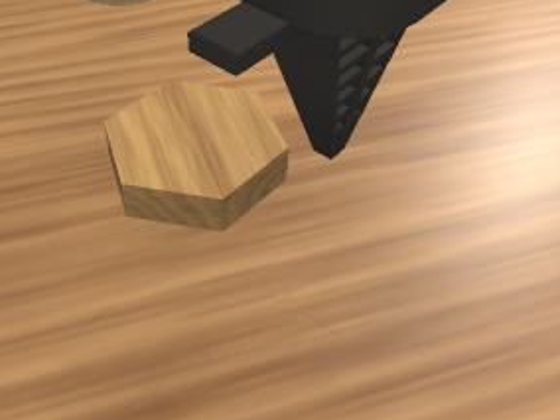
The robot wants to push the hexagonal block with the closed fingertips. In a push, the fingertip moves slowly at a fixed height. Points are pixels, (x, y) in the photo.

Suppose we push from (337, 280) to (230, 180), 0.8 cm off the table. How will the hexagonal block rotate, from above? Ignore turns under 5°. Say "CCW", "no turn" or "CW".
no turn
